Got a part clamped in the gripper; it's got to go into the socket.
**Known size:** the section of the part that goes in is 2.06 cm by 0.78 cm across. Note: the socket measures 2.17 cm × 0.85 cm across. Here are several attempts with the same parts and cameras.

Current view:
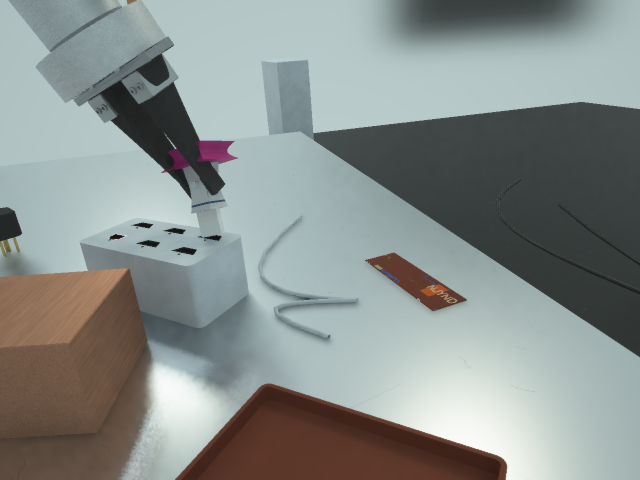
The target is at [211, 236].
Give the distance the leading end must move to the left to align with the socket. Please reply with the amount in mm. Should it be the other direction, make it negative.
+2.8
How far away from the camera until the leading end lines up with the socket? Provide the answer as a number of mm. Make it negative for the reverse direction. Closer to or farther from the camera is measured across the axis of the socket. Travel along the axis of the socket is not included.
+4.3
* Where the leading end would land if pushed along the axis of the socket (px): [215, 238]

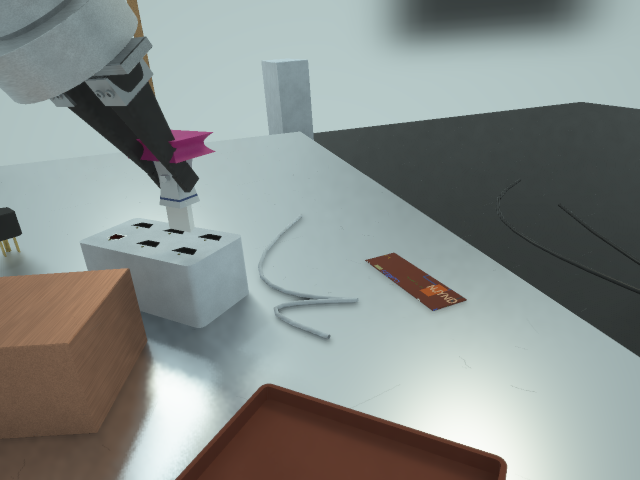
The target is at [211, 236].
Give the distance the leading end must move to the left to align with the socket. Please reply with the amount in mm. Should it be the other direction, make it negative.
-17.9
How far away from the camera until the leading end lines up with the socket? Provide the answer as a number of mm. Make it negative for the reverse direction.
+14.7
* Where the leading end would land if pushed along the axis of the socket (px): [187, 248]

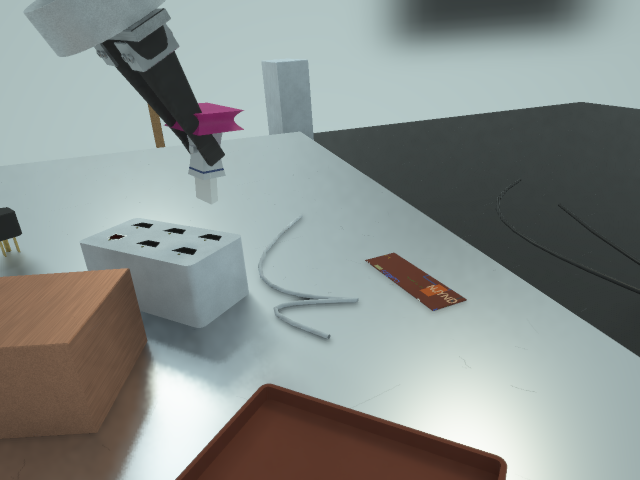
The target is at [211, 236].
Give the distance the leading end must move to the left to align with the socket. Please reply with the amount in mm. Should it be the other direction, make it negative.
+2.2
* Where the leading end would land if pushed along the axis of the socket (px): [214, 236]

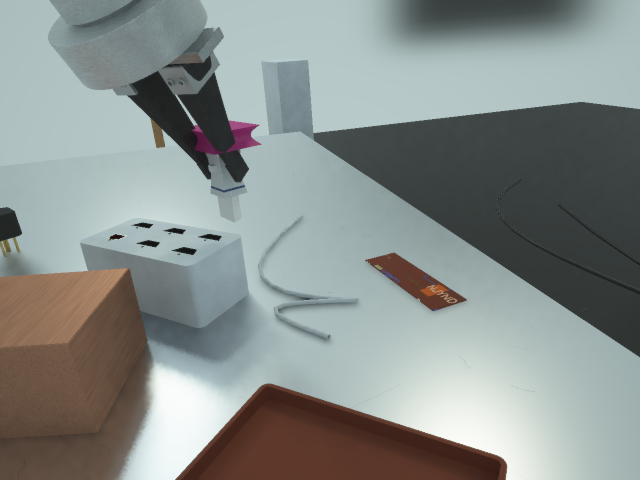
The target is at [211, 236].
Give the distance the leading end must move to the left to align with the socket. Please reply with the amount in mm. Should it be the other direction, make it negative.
+16.9
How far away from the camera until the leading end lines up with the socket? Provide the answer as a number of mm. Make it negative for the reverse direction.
+13.6
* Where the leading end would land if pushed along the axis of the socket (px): [235, 239]

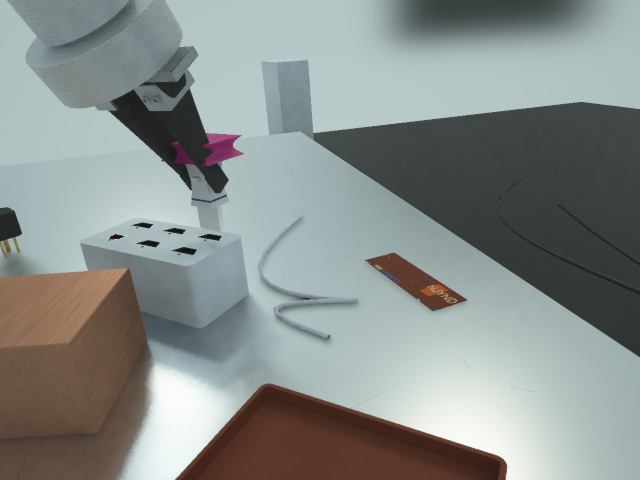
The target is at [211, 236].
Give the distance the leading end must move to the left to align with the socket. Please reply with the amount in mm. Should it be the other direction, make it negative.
+3.1
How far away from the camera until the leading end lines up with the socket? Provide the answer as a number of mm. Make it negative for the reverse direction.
+8.0
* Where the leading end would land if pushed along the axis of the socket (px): [216, 240]
